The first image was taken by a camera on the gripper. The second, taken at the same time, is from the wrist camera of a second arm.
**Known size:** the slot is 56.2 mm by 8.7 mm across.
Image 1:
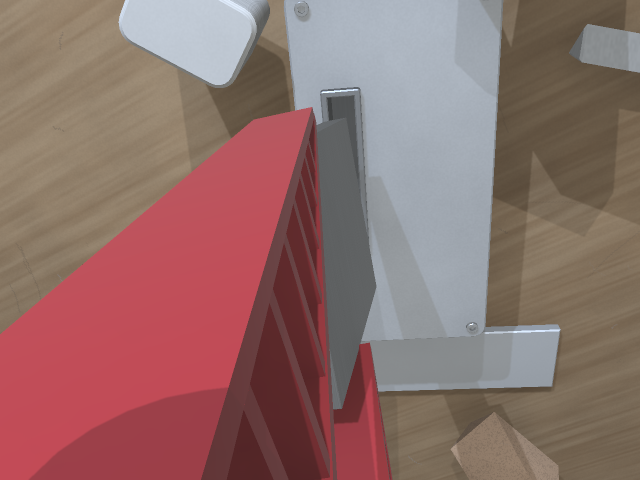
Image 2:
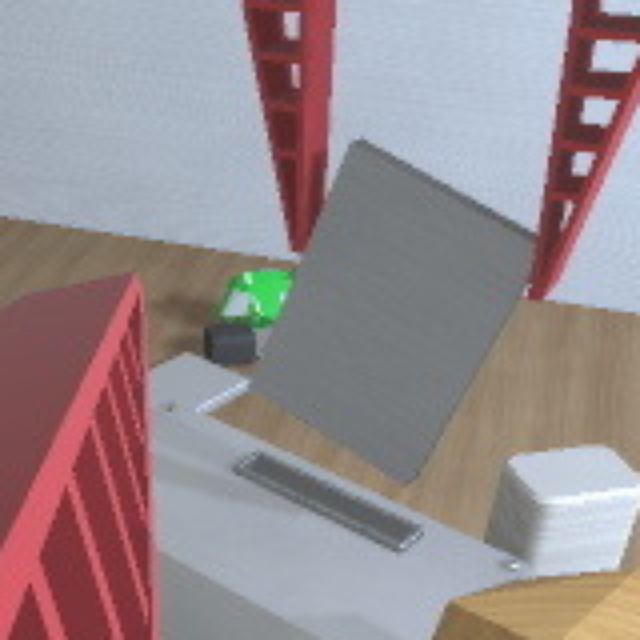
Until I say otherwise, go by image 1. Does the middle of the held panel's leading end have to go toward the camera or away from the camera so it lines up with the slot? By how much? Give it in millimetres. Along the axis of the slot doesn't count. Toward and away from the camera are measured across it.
Toward, 0.3 mm
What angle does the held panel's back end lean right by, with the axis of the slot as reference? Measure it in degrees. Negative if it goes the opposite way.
-8
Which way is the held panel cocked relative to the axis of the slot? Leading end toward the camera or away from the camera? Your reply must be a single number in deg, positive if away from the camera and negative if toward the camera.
14
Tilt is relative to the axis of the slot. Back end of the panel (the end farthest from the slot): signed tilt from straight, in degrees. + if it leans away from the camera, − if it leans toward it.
-14°
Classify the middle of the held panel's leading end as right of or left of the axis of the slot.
Right
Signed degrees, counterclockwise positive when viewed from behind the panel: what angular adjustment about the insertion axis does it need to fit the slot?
-8
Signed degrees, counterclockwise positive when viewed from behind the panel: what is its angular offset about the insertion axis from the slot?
+8
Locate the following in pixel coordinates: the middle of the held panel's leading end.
(351, 206)
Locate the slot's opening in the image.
(346, 177)
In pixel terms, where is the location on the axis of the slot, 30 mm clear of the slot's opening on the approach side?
(346, 216)
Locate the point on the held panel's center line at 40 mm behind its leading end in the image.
(329, 240)
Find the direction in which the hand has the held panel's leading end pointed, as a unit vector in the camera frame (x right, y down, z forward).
[0.19, -0.27, 0.95]
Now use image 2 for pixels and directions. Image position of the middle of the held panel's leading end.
(330, 432)
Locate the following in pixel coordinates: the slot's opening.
(325, 495)
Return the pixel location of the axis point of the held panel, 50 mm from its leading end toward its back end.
(406, 278)
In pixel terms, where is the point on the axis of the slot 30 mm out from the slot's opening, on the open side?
(338, 406)
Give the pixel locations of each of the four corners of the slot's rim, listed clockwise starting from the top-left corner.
(241, 464), (259, 453), (415, 527), (399, 540)
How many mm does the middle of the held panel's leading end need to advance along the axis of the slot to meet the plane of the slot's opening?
22.2 mm
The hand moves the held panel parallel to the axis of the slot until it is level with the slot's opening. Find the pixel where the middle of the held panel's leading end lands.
(321, 496)
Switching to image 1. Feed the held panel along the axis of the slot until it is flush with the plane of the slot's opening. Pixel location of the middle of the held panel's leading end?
(350, 178)
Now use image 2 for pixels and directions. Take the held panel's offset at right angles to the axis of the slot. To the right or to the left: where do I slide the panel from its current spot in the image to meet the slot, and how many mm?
To the right, 1.1 mm
